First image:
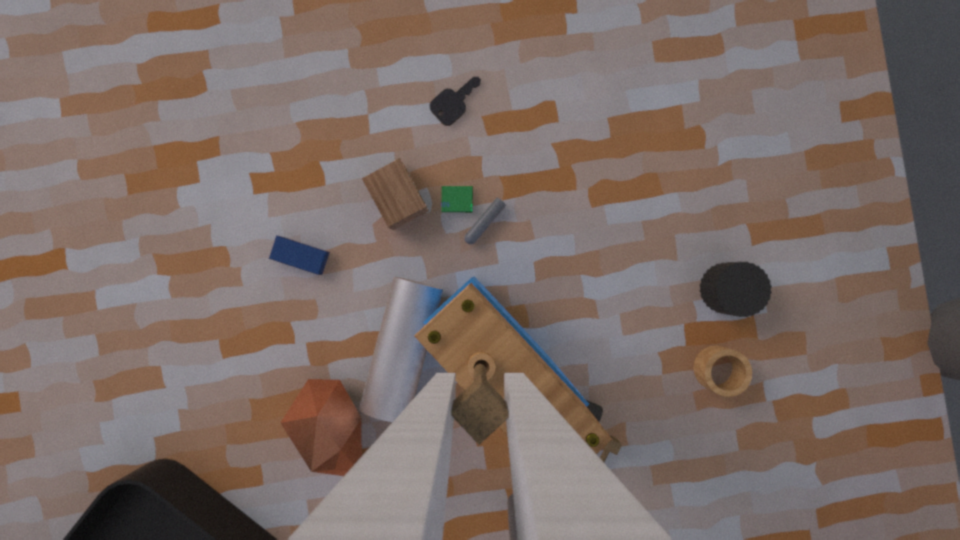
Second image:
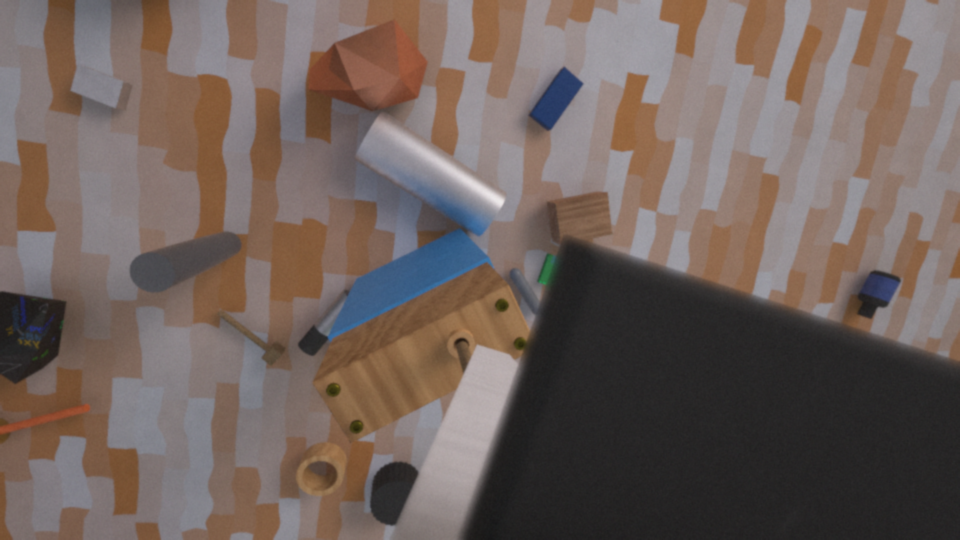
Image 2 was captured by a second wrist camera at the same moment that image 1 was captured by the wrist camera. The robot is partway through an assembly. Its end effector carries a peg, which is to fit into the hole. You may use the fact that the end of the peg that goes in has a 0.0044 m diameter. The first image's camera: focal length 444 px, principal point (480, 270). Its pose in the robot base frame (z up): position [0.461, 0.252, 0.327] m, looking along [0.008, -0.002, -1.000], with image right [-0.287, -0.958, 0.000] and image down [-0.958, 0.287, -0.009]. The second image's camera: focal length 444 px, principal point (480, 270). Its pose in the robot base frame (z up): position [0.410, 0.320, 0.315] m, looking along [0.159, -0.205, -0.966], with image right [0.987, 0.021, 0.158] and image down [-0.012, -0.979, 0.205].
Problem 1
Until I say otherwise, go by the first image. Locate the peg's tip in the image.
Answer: (480, 370)

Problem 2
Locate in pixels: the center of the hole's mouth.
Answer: (481, 367)

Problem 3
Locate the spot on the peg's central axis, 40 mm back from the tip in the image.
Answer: (480, 403)

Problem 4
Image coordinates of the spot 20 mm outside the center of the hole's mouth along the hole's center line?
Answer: (481, 380)

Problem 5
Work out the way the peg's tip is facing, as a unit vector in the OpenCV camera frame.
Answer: [0.00, 0.01, 1.00]

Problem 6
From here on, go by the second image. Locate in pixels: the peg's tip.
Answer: (462, 347)

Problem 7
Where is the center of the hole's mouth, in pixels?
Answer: (461, 345)

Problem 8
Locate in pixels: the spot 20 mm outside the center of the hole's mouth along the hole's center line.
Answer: (468, 368)

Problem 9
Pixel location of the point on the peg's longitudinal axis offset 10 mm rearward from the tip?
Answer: (465, 358)

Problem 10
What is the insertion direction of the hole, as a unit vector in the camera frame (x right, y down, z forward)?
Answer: [-0.16, -0.21, 0.97]

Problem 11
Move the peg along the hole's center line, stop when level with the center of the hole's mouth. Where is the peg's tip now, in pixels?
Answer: (461, 343)

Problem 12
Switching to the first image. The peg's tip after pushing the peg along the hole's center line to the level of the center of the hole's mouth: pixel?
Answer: (480, 368)

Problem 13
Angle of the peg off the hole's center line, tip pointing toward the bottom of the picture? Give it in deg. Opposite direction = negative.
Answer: 0

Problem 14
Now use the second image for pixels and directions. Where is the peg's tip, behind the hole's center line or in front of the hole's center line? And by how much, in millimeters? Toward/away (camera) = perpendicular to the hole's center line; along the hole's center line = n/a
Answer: In front, 0.6 mm
